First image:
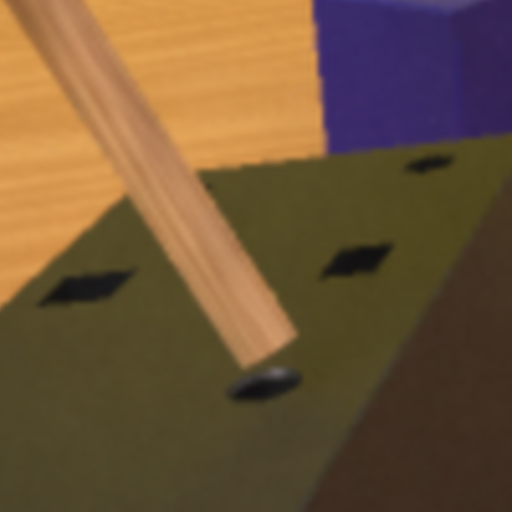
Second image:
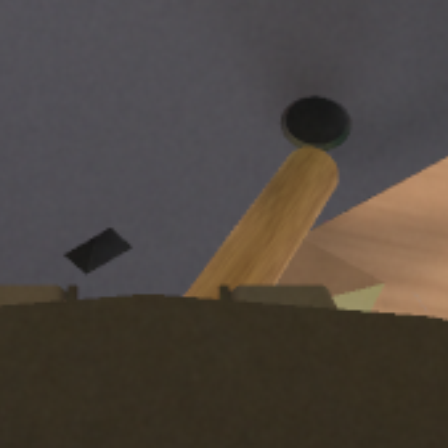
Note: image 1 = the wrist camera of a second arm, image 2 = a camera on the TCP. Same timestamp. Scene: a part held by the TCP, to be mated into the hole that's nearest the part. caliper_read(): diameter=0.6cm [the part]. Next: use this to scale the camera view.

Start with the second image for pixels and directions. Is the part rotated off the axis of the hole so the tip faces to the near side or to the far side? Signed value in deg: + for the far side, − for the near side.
19
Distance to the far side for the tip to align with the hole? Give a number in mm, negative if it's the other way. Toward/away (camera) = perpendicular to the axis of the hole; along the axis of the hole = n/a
-3
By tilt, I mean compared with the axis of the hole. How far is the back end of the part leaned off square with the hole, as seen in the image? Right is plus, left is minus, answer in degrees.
-12°
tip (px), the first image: (268, 349)
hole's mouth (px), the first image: (264, 385)
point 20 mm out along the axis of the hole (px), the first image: (213, 187)
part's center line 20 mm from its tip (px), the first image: (149, 164)
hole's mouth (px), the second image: (315, 124)
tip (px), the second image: (310, 173)
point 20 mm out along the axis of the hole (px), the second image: (305, 251)
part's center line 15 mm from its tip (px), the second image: (275, 226)
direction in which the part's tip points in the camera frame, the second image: [0.33, -0.32, 0.89]
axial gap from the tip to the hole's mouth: 5 mm
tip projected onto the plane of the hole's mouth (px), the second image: (312, 147)
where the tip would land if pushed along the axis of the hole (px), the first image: (279, 393)
